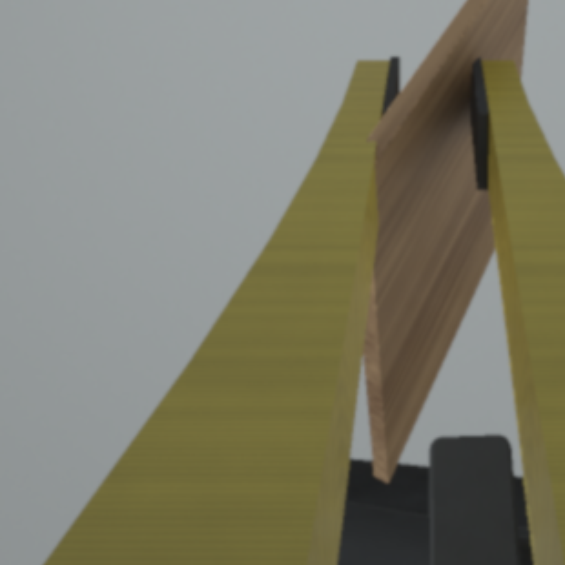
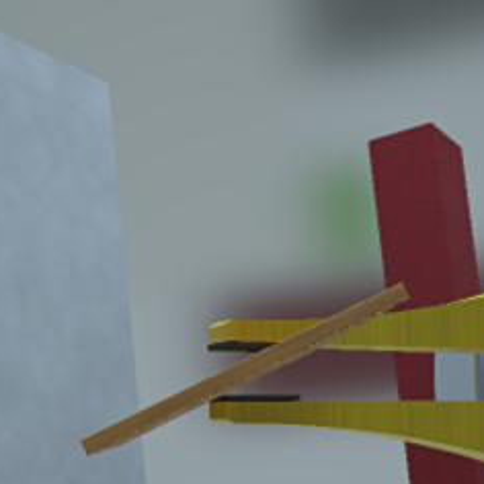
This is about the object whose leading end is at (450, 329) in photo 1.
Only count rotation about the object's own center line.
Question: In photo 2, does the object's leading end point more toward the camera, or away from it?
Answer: Toward
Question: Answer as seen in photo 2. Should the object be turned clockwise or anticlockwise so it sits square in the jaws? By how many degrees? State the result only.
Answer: Clockwise, 26°
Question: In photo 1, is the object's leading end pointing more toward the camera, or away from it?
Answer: Away
